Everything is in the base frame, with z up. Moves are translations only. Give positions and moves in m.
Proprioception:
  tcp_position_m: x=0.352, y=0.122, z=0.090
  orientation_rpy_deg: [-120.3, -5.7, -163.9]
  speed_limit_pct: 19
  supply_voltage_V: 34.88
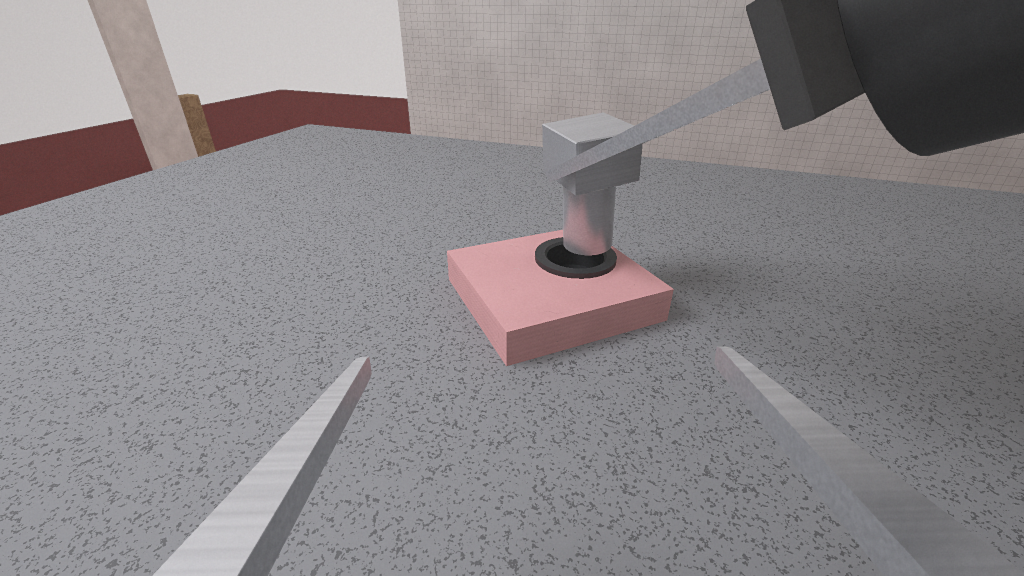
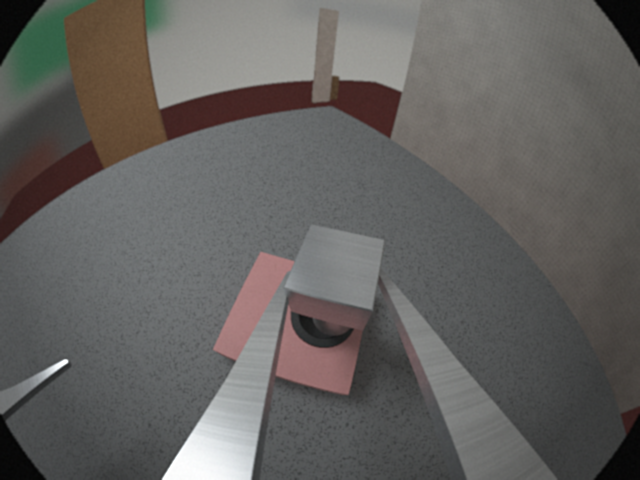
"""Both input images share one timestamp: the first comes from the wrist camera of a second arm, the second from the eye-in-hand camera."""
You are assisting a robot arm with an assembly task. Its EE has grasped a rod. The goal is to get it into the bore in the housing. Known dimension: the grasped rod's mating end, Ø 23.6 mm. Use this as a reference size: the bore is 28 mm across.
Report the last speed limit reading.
19%
